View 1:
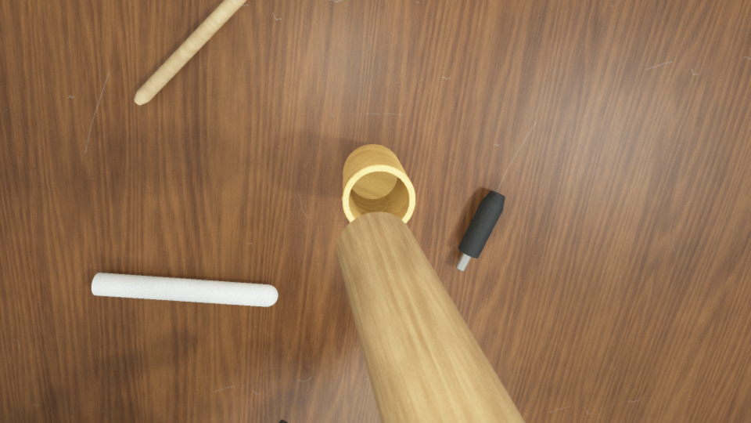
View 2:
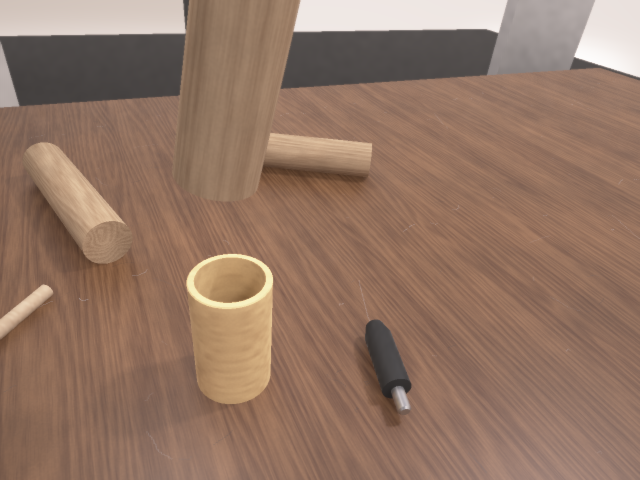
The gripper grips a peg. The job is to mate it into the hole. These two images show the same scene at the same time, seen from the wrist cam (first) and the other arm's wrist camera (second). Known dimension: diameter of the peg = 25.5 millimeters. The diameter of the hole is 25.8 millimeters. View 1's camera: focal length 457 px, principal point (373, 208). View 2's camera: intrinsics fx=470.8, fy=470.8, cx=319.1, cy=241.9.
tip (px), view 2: (216, 177)
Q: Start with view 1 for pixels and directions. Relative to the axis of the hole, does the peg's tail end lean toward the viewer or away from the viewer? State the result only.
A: away
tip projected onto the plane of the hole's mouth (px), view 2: (222, 287)
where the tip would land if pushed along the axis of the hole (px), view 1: (368, 207)
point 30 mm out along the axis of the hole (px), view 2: (227, 207)
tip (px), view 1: (375, 246)
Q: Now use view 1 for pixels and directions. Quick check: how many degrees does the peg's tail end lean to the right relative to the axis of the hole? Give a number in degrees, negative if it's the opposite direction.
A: 7
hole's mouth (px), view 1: (379, 201)
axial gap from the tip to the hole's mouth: 43.3 mm
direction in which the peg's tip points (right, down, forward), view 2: [-0.27, 0.77, 0.58]
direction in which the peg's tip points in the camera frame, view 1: [-0.20, -0.41, 0.89]
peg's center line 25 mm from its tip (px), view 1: (393, 290)
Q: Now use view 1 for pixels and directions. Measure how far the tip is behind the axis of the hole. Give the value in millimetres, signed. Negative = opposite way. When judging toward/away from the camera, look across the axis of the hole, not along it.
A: 2.0
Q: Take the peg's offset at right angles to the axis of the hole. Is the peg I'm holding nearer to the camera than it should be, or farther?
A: It's farther than it should be.
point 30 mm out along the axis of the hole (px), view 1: (385, 224)
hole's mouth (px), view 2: (230, 278)
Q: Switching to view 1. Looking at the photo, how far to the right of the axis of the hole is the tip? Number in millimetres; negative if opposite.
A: -4.9
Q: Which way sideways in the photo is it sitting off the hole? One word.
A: left
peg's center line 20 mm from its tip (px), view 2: (226, 115)
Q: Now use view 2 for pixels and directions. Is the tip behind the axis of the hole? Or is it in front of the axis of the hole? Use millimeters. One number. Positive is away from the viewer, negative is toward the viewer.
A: -4.3
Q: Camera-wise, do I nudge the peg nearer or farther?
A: farther
